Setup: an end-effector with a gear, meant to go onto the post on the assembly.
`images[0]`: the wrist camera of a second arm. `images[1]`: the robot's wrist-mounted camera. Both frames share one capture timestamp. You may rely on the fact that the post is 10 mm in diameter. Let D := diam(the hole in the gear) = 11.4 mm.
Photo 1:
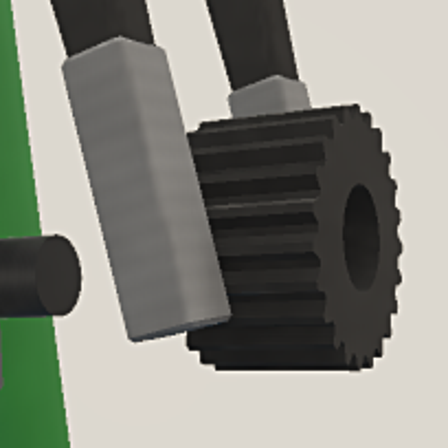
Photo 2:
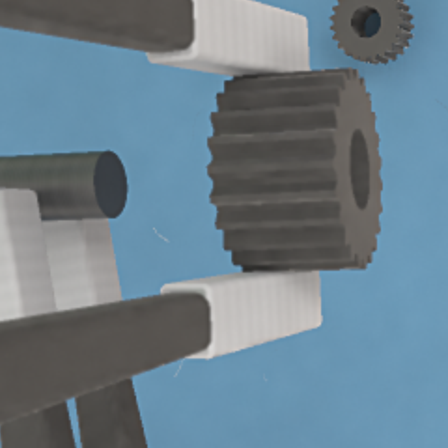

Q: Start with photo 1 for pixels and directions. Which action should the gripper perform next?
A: Shift the gear 0.23 cm down in the image. Then slide it straight on.
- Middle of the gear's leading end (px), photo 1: x=219, y=246
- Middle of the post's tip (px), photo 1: x=59, y=275
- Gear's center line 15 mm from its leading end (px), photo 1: x=347, y=239
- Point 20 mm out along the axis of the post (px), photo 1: x=205, y=268
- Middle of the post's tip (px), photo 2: x=111, y=184
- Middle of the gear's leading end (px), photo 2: x=245, y=175
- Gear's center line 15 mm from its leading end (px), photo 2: x=349, y=169
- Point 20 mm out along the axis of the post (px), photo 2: x=240, y=178
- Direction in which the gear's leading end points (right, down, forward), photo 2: [-0.99, 0.04, 0.17]
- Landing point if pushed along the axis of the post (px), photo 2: x=102, y=181
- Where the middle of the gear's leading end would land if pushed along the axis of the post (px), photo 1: x=59, y=256
